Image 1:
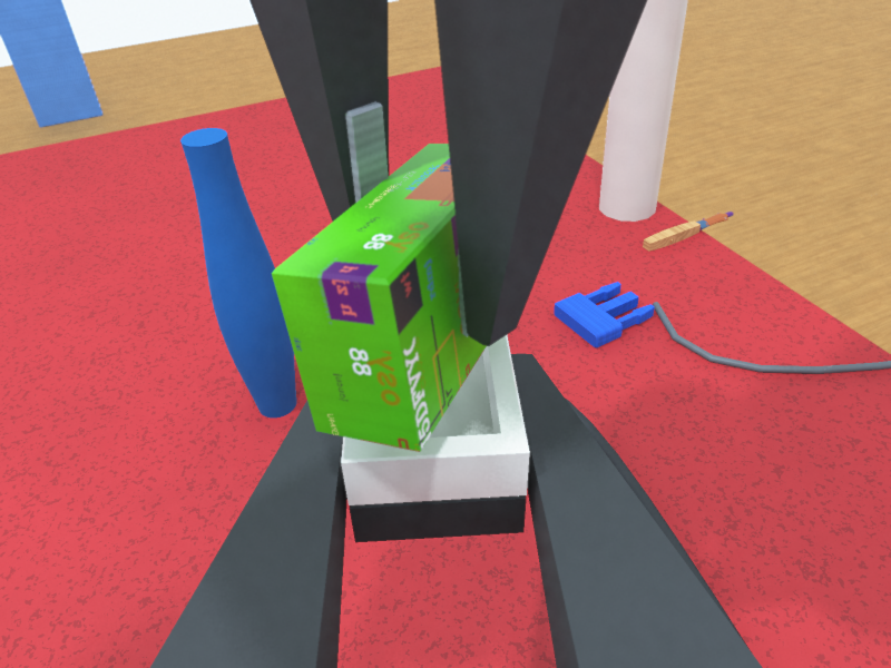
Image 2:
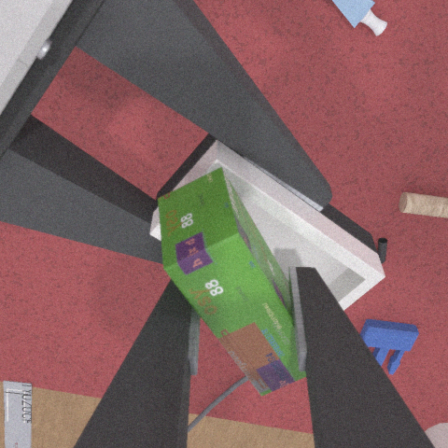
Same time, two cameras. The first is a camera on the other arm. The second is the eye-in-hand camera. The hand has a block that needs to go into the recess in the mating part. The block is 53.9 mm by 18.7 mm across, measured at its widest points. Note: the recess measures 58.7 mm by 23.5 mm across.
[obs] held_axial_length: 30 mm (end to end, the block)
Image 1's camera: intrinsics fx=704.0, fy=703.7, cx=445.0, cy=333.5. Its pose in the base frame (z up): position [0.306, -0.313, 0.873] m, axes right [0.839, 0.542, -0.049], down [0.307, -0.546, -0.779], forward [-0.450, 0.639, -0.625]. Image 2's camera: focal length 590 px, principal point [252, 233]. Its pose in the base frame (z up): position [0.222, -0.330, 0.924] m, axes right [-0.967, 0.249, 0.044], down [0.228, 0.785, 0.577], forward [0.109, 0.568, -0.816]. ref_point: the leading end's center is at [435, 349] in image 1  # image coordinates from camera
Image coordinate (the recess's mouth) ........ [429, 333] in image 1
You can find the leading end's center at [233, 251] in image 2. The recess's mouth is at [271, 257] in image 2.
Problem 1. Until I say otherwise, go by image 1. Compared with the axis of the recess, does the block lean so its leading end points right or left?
right

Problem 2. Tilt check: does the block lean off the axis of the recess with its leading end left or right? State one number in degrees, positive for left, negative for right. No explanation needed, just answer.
-5

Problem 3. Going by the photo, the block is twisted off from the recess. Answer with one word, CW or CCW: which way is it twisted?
CW

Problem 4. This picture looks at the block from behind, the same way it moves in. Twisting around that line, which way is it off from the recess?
Clockwise.

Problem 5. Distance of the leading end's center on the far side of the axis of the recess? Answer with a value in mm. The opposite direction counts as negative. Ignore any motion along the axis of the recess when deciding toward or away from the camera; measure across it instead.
-14.0

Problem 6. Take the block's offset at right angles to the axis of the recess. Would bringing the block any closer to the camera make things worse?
Yes

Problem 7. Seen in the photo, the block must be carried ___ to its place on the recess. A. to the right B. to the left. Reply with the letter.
B

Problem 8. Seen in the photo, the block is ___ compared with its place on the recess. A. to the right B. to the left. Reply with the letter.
A

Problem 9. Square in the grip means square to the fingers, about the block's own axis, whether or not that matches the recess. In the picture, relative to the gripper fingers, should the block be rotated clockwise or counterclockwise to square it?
It should be rotated clockwise.

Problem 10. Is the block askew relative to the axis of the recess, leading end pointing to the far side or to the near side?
near side

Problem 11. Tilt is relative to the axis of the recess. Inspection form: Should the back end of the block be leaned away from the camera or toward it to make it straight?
The back end should be leaned 6° toward the camera.
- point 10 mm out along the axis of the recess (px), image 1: [427, 294]
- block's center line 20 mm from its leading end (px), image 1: [420, 253]
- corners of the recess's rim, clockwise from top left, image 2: [219, 179], [366, 279], [315, 321], [170, 233]
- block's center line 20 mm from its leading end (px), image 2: [245, 297]
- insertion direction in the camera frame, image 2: [-0.03, -0.59, 0.81]
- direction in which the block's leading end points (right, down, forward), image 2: [-0.17, -0.59, 0.79]
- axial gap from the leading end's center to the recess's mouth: 7.2 mm
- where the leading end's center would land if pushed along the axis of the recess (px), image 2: [233, 236]
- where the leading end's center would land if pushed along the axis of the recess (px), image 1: [436, 378]

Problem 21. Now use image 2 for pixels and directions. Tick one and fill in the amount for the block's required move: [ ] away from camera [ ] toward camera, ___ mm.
Away from camera, 8.7 mm
